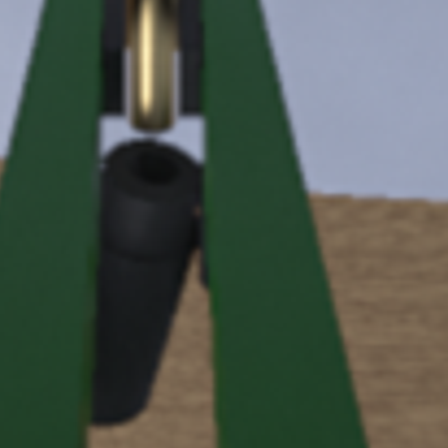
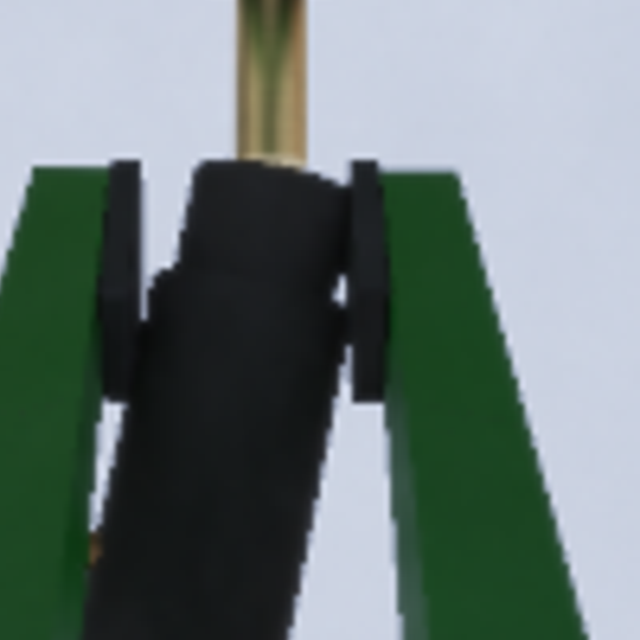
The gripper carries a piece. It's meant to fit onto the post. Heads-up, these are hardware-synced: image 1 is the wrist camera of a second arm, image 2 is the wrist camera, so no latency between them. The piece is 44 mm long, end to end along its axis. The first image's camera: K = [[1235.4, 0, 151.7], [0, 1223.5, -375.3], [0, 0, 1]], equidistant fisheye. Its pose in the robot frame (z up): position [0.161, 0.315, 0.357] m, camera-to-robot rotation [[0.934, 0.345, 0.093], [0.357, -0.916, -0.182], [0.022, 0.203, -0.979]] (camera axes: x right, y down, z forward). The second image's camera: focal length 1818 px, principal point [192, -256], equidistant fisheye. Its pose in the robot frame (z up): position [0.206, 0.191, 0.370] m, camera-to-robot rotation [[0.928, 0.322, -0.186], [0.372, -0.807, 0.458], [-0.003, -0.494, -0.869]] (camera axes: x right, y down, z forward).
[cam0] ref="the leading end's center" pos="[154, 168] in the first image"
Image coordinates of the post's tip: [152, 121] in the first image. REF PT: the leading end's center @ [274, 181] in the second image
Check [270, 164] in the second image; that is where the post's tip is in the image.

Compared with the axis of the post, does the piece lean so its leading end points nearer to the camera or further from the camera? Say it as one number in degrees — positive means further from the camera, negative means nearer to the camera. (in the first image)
0
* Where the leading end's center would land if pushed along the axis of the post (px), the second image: [274, 146]

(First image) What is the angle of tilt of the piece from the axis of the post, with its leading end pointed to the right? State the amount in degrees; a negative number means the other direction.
11
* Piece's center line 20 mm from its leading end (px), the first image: [125, 278]
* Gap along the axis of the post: 2.8 mm
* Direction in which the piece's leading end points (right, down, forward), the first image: [0.18, -0.95, -0.25]

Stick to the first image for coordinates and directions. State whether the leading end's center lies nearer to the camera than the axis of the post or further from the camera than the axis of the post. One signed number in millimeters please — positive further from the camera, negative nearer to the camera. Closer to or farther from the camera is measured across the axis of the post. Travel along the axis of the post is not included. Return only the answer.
-6.1

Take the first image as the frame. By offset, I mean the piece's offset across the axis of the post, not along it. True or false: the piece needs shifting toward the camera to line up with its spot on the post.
False
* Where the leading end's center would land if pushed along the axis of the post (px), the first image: [154, 151]

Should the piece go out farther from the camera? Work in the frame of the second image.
Yes

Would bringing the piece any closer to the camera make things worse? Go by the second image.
Yes
